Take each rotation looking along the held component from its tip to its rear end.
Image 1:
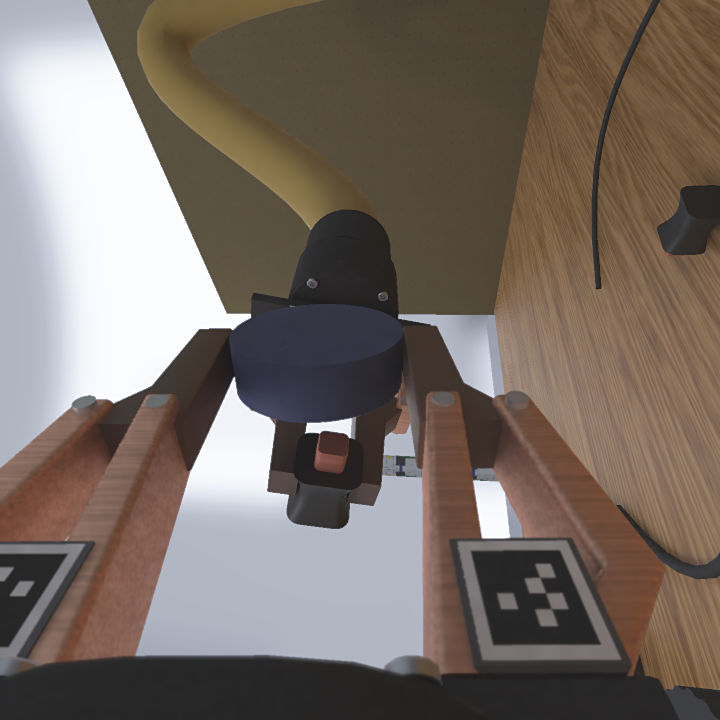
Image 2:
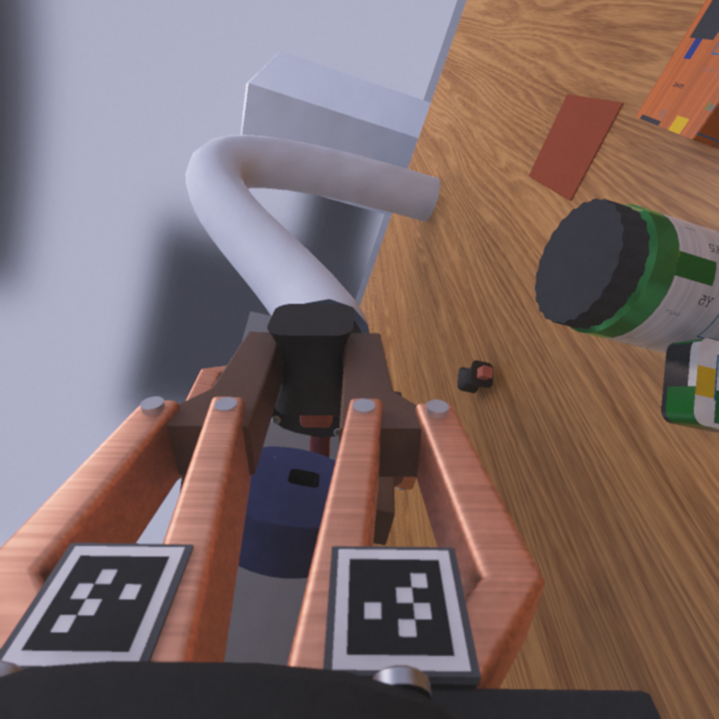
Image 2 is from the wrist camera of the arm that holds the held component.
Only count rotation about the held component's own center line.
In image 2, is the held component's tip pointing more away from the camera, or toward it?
away
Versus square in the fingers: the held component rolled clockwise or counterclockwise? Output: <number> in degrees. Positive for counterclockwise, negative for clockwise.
0
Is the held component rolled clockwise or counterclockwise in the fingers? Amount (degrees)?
0°
